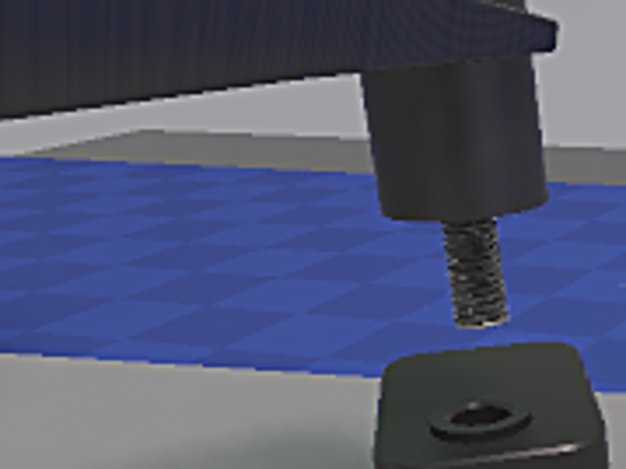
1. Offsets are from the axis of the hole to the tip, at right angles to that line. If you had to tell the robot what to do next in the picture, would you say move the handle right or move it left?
I'd say move it left.
